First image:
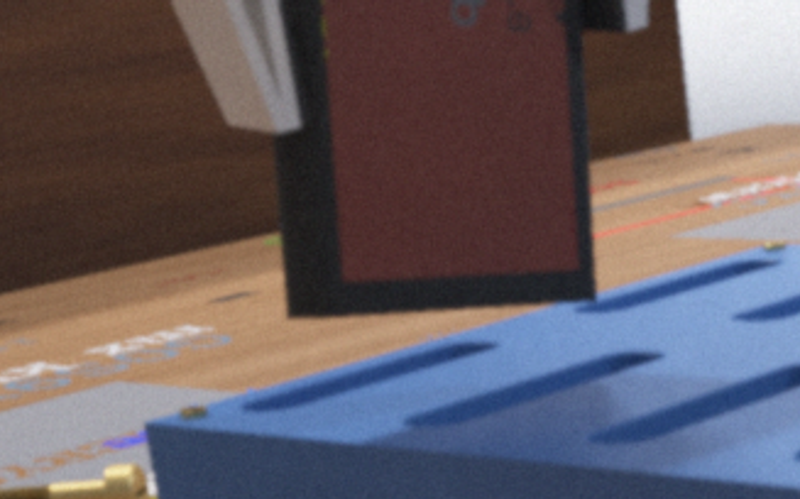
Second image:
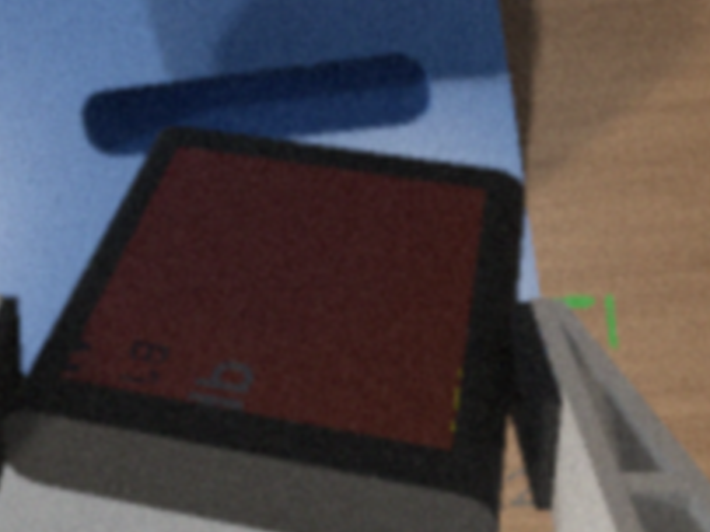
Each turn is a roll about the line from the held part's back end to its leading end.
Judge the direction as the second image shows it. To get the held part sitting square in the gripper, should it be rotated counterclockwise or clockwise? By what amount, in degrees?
clockwise, 1°

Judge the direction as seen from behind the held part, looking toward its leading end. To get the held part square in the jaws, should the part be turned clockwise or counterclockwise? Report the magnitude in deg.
clockwise, 1°

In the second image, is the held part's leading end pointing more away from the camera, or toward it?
away

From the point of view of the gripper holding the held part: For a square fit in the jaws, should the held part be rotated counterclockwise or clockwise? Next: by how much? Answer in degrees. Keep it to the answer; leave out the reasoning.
clockwise, 1°
